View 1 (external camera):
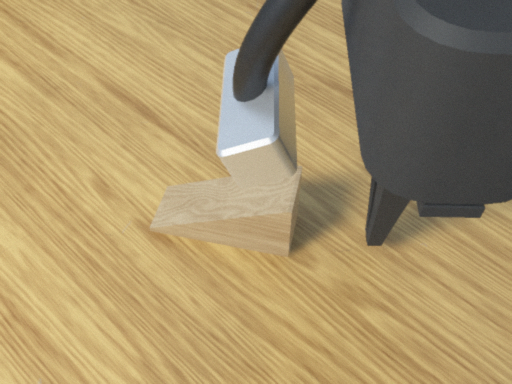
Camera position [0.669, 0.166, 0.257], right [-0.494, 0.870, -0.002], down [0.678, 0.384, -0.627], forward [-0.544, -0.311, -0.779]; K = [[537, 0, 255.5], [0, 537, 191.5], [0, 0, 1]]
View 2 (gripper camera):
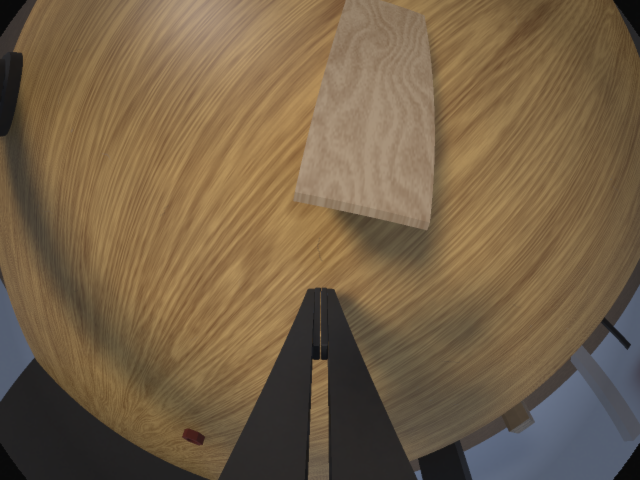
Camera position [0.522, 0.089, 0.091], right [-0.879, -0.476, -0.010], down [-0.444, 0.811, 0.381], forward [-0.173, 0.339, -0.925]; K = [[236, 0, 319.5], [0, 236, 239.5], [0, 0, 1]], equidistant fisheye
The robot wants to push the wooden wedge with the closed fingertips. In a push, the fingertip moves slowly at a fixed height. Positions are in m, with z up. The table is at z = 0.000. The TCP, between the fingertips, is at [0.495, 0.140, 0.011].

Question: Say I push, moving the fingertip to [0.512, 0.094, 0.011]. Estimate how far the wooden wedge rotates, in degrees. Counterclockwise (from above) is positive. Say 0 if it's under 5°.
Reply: 0

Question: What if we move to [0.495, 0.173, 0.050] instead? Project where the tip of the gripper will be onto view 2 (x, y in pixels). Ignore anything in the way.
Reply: [277, 413]

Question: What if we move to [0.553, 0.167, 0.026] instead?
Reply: [165, 300]
